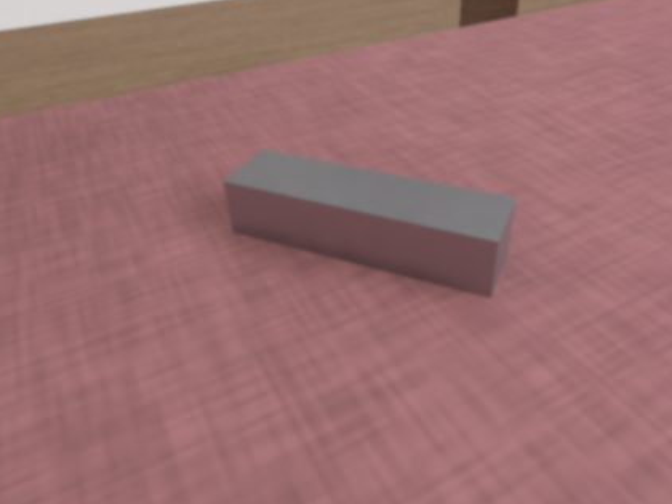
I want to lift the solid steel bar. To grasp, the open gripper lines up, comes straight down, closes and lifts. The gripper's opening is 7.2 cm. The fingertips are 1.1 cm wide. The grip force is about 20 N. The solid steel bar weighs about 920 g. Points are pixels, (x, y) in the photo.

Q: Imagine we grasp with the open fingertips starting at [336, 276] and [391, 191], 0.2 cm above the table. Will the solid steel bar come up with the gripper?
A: Yes
